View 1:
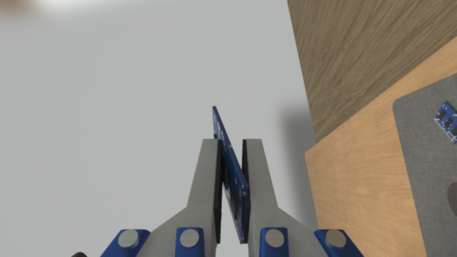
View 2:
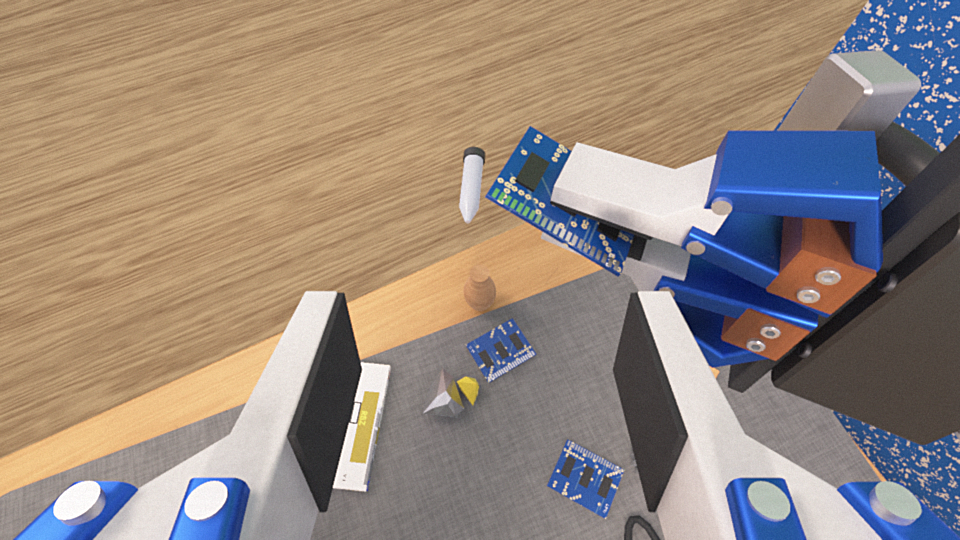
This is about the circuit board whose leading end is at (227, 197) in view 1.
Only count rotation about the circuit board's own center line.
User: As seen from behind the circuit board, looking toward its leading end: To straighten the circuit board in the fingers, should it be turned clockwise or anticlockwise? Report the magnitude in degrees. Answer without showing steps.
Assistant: Clockwise, 15°

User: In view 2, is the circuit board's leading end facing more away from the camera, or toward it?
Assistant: Toward
